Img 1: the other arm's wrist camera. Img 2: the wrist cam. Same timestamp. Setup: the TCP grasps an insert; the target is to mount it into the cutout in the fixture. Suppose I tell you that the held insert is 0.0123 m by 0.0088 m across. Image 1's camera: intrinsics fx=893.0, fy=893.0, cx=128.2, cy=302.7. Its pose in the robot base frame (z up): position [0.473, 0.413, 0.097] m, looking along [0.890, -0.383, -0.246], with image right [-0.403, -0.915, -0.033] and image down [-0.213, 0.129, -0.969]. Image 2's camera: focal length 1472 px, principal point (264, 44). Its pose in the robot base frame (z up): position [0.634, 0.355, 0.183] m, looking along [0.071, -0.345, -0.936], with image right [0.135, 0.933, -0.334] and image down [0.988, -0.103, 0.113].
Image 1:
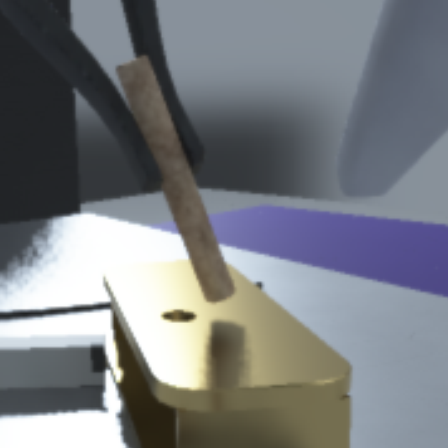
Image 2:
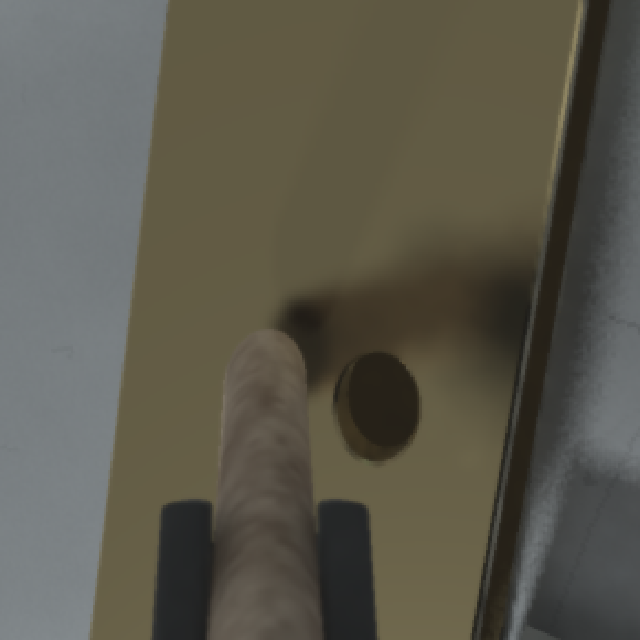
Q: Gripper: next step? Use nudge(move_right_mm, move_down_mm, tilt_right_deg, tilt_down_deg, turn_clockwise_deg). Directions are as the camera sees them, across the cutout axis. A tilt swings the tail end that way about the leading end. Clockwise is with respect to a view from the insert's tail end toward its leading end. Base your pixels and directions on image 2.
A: nudge(11.0, 3.7, -19, -4, -1)
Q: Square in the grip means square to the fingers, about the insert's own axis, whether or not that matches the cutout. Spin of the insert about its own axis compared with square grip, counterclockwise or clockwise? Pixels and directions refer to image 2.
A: Clockwise
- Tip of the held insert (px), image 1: (220, 295)
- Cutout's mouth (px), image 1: (178, 316)
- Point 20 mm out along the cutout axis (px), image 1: (177, 244)
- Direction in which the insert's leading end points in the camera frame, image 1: [0.37, 0.89, 0.25]
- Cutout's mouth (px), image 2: (376, 408)
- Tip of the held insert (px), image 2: (264, 380)
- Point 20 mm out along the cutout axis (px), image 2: (322, 479)
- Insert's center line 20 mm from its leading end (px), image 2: (264, 467)
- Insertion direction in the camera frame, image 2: [0.33, -0.11, 0.94]
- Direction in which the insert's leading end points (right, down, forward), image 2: [0.00, -0.19, 0.98]
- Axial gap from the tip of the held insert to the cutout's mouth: 5.6 mm
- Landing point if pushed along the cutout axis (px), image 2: (281, 364)
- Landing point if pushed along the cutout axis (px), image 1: (220, 315)
